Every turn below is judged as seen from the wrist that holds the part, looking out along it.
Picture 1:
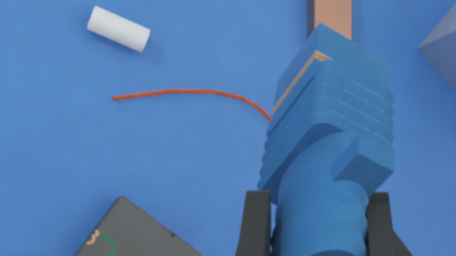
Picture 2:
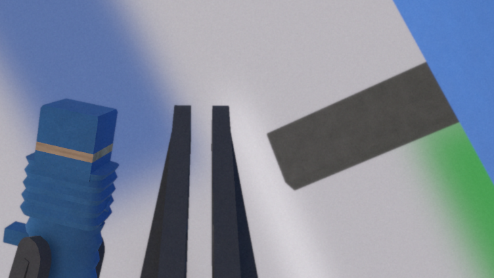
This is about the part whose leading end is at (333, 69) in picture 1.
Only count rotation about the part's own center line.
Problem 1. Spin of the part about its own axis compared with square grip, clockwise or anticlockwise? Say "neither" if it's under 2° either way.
Clockwise
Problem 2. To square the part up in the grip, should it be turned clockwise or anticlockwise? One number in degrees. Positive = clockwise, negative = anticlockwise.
-31
